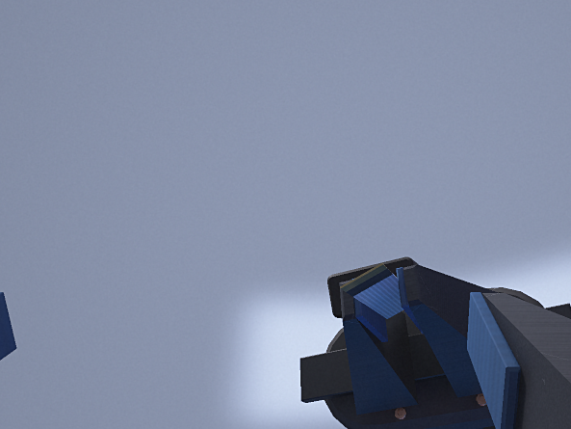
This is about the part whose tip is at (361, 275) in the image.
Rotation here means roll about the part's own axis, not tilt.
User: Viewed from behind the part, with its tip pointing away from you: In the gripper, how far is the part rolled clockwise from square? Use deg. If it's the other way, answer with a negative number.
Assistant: 17
